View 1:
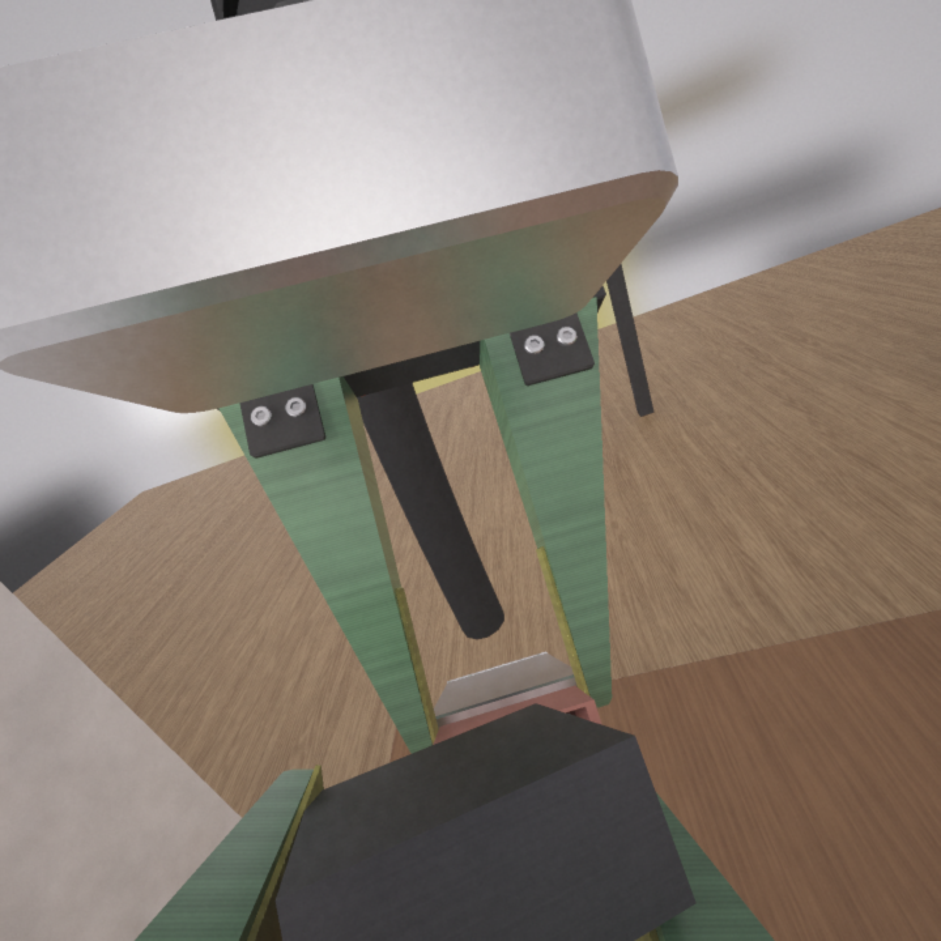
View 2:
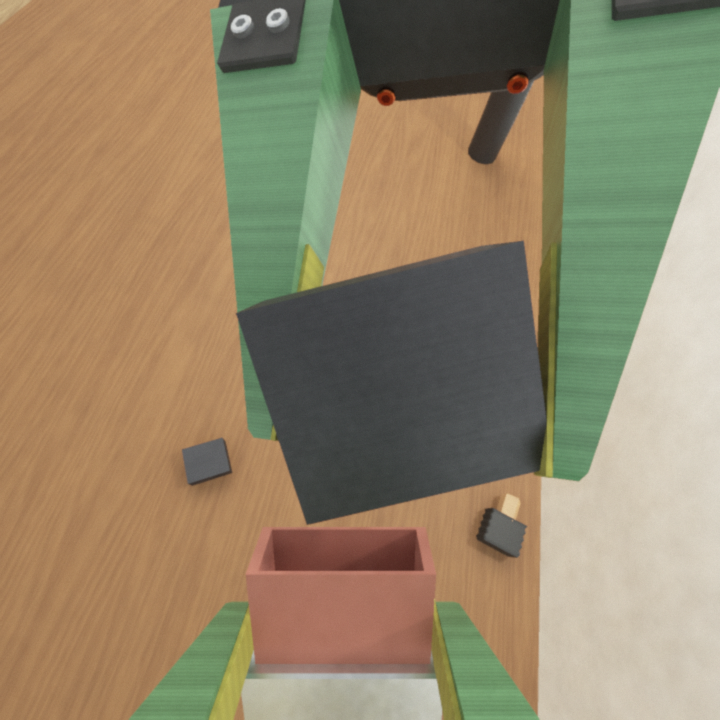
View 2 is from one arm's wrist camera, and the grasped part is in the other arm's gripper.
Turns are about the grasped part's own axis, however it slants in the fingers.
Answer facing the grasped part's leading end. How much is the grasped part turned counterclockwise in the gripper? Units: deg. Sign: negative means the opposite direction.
-17
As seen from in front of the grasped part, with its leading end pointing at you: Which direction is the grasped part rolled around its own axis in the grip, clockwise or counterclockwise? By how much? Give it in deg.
clockwise, 17 deg
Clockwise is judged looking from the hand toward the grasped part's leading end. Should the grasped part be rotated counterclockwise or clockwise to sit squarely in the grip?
clockwise
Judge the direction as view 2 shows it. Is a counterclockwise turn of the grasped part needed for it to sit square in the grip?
no
